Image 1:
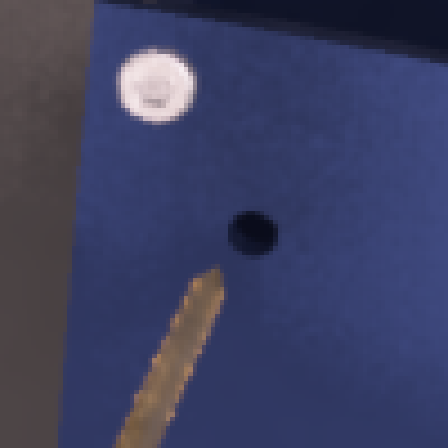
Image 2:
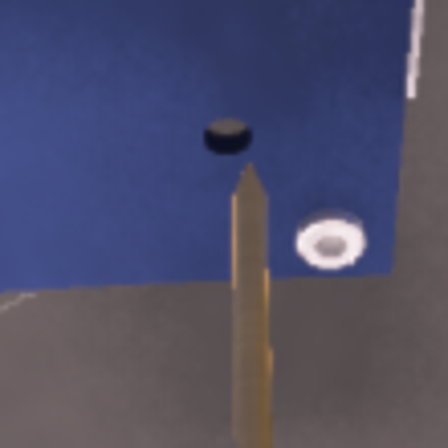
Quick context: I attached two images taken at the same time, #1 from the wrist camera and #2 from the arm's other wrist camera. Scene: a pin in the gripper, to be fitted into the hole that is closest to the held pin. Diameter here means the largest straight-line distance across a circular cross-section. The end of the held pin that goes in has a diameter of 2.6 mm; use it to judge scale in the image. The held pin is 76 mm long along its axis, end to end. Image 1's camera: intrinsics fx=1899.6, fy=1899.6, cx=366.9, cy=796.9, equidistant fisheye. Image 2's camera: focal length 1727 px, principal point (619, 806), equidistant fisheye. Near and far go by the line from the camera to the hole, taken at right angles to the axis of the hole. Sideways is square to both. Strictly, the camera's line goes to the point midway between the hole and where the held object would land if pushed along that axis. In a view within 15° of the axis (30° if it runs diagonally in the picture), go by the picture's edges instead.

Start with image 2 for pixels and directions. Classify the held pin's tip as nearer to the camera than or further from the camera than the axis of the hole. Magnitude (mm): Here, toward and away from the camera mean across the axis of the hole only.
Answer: nearer, 1.2 mm
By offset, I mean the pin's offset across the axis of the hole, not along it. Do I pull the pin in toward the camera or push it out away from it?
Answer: Push it out away from the camera, 1.2 mm.
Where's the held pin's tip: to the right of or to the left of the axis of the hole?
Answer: right
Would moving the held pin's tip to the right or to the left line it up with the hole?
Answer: left
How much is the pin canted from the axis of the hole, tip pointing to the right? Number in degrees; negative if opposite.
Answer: 0.0
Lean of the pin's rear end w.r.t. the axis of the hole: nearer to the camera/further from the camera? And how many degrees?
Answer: 0.0°
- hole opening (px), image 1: (253, 234)
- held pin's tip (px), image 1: (217, 268)
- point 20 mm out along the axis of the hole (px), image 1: (197, 360)
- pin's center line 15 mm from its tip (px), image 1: (173, 365)
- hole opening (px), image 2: (227, 137)
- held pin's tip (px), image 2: (249, 163)
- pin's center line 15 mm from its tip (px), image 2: (250, 303)
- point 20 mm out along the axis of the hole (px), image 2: (227, 320)
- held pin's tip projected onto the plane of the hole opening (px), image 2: (249, 126)
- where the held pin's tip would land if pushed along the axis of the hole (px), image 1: (229, 242)
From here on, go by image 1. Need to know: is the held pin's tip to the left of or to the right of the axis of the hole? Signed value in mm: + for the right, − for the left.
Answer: -1.4
